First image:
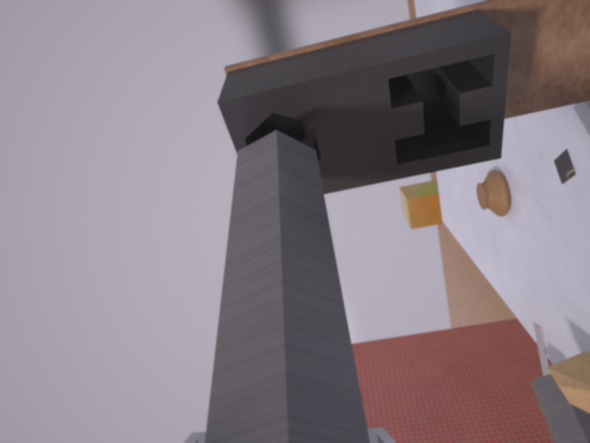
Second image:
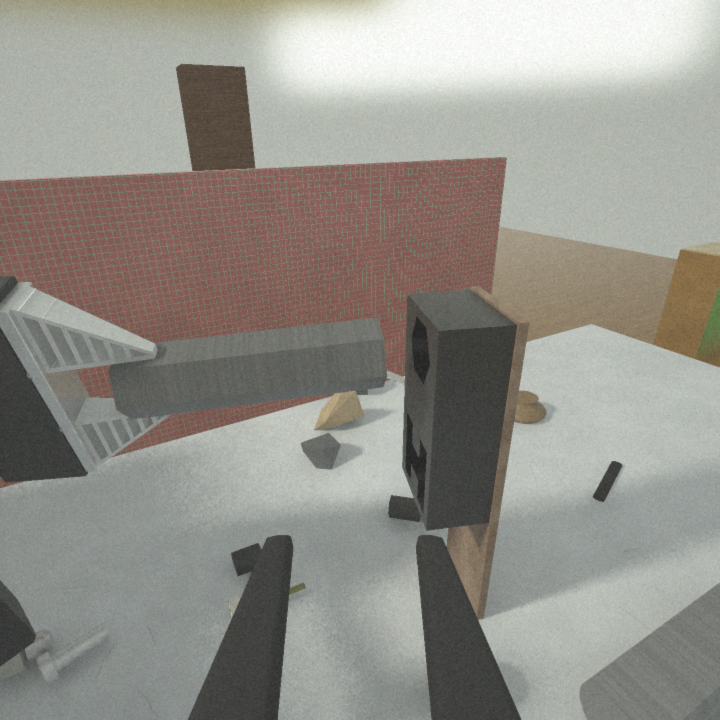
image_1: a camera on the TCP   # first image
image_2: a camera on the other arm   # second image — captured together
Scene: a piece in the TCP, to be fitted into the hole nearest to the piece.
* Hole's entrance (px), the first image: (283, 148)
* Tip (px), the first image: (277, 169)
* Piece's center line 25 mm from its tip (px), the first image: (278, 206)
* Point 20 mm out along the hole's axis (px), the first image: (282, 172)
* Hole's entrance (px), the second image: (420, 350)
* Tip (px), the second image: (380, 352)
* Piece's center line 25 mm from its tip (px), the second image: (330, 358)
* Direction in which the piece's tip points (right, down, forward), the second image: [0.99, -0.12, 0.10]
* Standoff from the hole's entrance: 2.15 cm
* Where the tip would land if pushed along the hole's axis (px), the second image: (421, 349)
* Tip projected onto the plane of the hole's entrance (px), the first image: (278, 144)
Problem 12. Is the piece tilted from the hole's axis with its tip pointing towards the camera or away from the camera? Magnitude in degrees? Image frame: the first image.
1 degree away
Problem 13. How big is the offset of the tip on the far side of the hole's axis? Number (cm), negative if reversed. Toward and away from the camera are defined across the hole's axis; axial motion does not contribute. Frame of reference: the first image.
-0.23
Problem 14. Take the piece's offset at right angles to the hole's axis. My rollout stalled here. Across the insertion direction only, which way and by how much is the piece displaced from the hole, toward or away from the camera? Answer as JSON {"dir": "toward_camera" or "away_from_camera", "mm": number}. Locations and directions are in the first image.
{"dir": "toward_camera", "mm": 2.3}
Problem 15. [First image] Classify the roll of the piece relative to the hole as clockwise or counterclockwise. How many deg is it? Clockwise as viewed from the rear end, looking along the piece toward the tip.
14 degrees clockwise
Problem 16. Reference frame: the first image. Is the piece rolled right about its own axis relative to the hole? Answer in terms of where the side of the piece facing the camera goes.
Yes
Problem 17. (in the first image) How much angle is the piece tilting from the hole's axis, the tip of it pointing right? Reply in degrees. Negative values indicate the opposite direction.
-3
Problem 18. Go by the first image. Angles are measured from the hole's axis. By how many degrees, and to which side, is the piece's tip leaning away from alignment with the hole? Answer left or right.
3 degrees, left
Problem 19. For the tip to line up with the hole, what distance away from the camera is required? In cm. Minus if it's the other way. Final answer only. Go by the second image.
0.32
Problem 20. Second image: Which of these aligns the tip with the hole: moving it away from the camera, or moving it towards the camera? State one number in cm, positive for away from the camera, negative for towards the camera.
0.32
